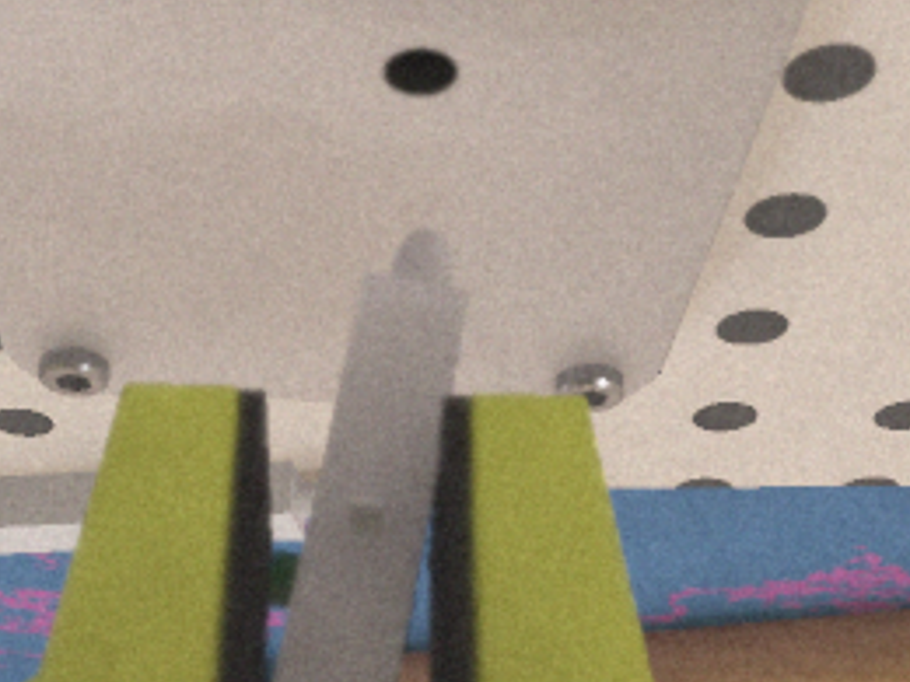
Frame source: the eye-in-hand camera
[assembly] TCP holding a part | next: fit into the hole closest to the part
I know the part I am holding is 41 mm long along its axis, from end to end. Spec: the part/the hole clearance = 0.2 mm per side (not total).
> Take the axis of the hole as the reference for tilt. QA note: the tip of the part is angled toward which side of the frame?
Right
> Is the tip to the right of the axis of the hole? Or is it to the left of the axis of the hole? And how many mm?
Right, 0.6 mm
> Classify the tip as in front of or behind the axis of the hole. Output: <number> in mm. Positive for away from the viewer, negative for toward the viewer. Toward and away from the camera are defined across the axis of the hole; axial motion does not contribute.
+1.5
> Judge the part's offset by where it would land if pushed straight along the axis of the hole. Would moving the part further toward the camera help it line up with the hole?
Yes
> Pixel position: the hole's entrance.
(420, 72)
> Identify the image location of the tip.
(429, 239)
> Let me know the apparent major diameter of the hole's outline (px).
69 px
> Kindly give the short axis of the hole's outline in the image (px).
44 px
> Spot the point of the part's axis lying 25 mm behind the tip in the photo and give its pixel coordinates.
(342, 661)
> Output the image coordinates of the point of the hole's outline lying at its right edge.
(455, 72)
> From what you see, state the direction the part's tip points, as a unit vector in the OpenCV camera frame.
[0.19, -0.89, 0.41]
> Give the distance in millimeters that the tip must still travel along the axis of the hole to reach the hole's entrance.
10.5 mm
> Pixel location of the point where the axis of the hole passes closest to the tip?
(418, 225)
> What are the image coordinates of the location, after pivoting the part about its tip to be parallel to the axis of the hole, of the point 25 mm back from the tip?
(426, 667)
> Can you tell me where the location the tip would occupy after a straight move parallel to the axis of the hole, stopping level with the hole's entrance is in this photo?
(430, 88)
